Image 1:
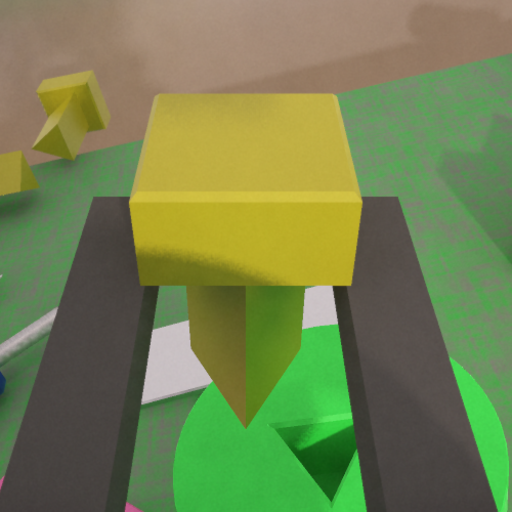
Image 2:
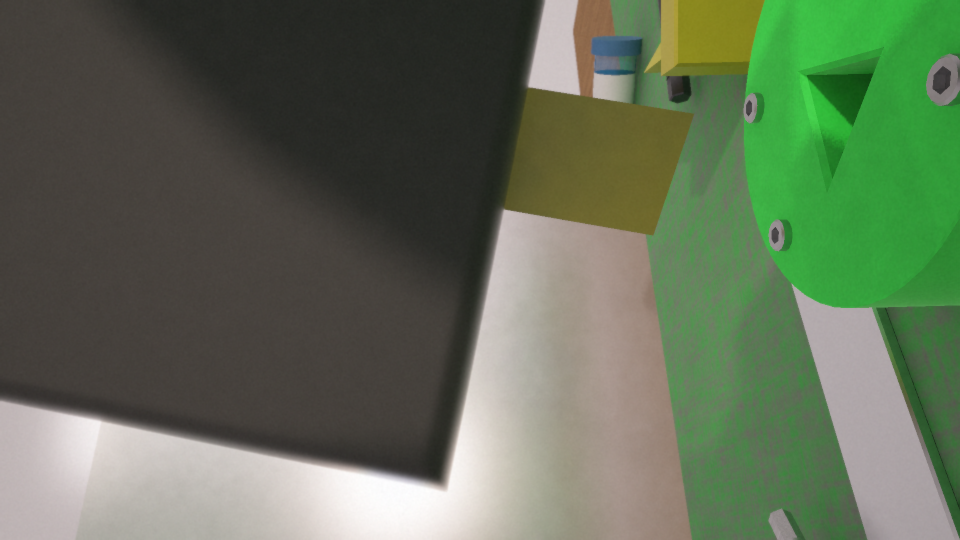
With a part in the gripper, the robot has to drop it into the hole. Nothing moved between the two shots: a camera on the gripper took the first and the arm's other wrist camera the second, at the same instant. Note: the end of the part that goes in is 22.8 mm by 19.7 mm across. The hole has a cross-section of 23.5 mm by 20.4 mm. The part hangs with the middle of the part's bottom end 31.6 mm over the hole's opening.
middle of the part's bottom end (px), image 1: (245, 373)
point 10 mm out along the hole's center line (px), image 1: (318, 418)
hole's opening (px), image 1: (324, 444)
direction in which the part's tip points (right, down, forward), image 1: [0.00, 0.79, 0.62]
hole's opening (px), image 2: (832, 105)
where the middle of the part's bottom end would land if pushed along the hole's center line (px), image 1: (275, 461)
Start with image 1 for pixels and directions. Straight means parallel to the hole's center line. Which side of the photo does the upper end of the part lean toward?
The right.
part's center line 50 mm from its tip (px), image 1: (245, 158)
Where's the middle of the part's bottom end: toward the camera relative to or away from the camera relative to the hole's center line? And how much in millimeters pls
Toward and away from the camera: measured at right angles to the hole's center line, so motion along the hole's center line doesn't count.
toward, 1 mm
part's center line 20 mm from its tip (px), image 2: (552, 139)
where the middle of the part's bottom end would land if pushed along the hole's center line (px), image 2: (856, 154)
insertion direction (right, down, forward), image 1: [0.22, 0.77, 0.60]
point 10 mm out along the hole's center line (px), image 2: (777, 107)
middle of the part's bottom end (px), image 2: (669, 158)
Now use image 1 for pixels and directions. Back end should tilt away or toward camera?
away
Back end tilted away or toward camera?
toward
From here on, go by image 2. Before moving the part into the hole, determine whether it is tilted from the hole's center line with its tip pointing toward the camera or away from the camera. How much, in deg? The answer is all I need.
toward, 7 deg
